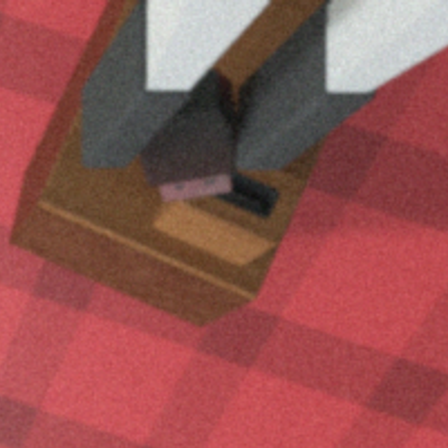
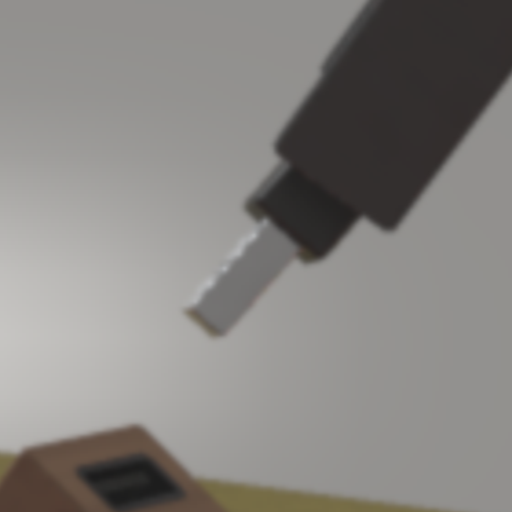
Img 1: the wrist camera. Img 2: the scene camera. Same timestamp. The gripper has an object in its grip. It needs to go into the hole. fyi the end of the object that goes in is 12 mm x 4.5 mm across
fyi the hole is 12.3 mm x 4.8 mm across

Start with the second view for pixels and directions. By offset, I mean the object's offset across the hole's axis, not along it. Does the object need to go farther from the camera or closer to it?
Closer to the camera, by 14 mm.
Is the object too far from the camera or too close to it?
Too far from the camera, by 14 mm.
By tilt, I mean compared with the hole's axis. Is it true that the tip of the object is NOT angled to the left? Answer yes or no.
no
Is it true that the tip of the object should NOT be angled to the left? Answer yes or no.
yes
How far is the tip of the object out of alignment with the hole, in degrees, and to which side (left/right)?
5 degrees, left
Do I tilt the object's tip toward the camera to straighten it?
No.
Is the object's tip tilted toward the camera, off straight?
Yes.
